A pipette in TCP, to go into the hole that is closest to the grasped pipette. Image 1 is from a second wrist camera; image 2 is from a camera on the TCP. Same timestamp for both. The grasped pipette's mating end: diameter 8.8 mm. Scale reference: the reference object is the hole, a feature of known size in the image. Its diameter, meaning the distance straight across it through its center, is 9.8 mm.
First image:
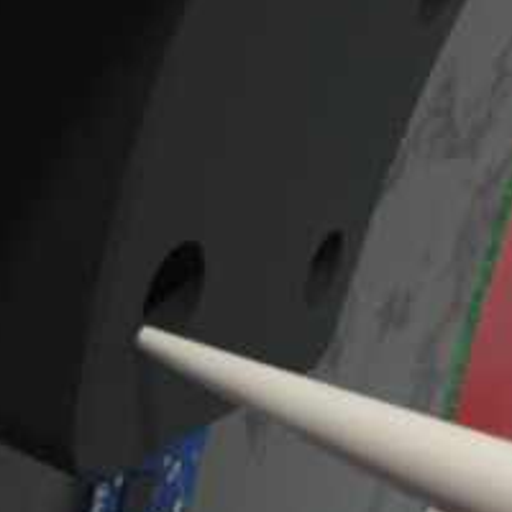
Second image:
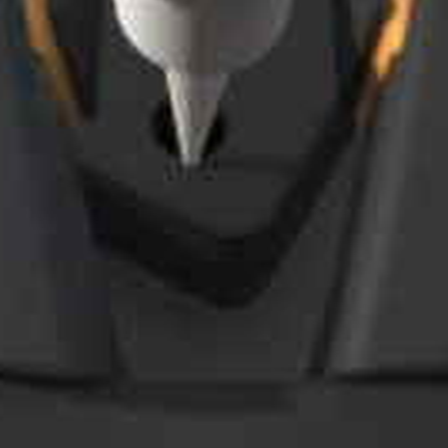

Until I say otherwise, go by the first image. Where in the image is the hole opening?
(173, 298)
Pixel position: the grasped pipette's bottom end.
(143, 337)
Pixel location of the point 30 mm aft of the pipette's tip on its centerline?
(457, 471)
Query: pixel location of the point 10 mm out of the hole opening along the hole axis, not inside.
(266, 333)
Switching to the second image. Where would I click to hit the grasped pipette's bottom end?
(190, 159)
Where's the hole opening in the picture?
(190, 123)
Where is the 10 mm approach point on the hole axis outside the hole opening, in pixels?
(188, 92)
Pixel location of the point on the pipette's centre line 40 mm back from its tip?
(201, 15)
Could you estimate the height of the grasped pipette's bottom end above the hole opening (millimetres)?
0.2 mm
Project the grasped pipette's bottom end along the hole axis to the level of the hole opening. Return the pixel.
(190, 159)
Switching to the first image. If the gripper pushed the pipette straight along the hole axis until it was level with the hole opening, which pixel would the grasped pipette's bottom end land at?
(141, 336)
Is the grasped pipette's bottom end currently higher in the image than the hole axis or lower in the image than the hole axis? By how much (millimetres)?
Lower, 3.7 mm
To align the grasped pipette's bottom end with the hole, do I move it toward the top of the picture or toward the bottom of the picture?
Up
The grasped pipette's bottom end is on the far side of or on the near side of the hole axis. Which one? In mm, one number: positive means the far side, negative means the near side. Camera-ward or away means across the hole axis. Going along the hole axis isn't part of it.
-3.3
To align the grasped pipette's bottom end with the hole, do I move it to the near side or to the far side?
Far side
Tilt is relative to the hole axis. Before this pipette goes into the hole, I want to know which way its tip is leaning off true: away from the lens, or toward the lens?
Toward the lens
